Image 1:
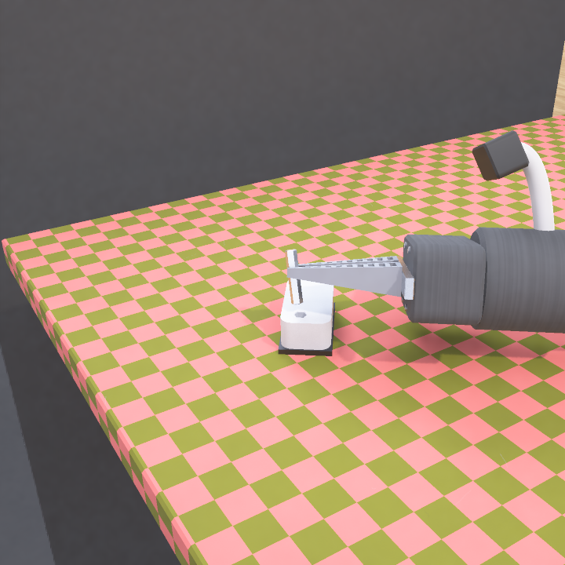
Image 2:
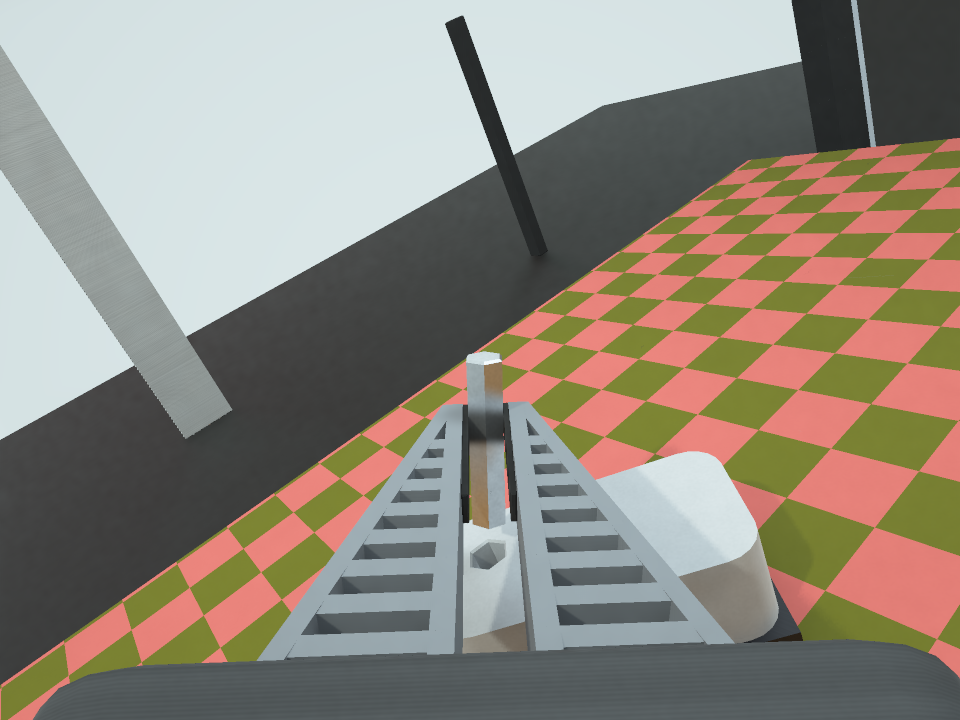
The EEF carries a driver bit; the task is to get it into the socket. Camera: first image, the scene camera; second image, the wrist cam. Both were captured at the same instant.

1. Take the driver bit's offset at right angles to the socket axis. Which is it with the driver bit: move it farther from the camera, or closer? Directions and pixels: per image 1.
Move it closer to the camera, 3.4 mm.
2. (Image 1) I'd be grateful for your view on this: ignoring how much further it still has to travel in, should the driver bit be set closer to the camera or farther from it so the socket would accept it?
closer
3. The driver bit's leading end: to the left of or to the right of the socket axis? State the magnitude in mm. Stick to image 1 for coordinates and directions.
Left, 2.2 mm
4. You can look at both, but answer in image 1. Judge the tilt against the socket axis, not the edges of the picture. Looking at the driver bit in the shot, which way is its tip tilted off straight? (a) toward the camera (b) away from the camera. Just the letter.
a
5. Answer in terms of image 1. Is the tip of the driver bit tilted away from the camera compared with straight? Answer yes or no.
no
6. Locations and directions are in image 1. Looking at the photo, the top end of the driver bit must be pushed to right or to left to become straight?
right
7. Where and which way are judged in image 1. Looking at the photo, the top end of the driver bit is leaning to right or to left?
left
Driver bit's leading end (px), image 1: (297,303)
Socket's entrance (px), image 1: (300,314)
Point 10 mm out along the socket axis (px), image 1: (300,302)
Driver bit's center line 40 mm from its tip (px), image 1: (290,251)
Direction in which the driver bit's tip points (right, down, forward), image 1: [0.13, 0.98, 0.13]
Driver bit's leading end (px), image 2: (489,520)
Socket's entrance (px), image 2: (487,553)
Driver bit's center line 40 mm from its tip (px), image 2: (484,360)
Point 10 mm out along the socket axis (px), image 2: (472,523)
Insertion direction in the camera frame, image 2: [0.37, 0.84, 0.41]
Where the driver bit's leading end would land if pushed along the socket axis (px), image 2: (499,543)
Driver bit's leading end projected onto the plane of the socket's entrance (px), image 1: (297,312)
